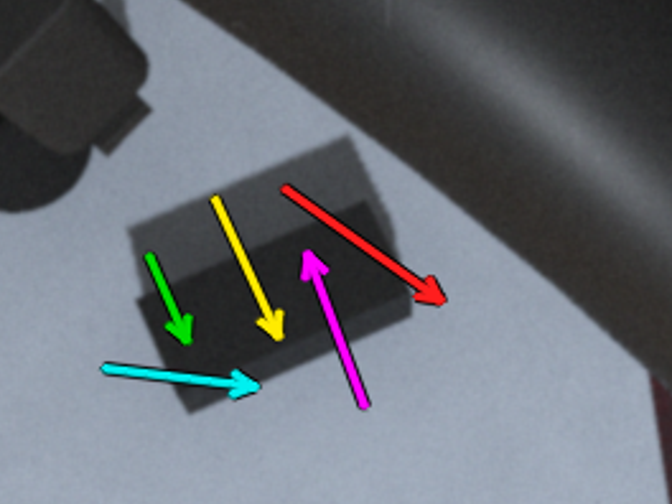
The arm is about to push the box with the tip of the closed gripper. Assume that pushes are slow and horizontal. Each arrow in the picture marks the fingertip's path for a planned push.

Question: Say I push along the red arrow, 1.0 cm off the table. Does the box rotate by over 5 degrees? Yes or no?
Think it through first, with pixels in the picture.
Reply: The push goes from (285, 189) to (440, 299).
In the picture, it goes mostly right.
The center of mass is at (276, 308). Projected to the push's height, it's at (278, 313).
The push's line passes above the center of mass.
Pushing right, above the center of mass, turns it clockwise.
Answer: Yes
